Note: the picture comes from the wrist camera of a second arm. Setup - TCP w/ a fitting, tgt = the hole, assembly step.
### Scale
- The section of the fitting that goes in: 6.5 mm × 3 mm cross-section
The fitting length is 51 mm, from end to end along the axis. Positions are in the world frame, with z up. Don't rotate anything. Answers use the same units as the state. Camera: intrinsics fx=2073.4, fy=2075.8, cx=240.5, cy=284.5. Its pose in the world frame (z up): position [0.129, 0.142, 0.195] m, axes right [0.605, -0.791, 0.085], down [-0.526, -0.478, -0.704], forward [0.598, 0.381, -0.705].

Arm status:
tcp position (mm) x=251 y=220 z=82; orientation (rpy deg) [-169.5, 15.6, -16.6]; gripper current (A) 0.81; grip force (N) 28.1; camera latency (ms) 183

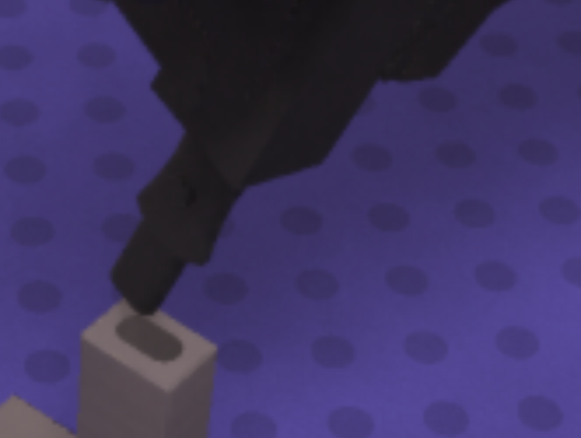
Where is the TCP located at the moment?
x=251 y=220 z=82
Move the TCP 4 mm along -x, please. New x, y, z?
x=247 y=220 z=82
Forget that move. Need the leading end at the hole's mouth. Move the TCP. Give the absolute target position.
x=249 y=216 z=80
